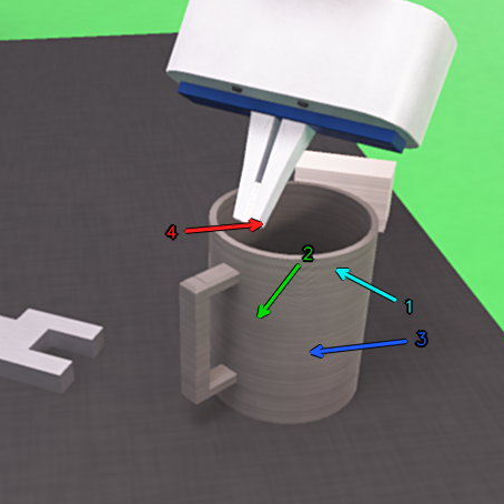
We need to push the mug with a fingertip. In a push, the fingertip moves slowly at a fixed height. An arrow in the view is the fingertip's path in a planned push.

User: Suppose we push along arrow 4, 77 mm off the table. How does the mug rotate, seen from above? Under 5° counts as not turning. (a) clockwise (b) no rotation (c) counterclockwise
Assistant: a
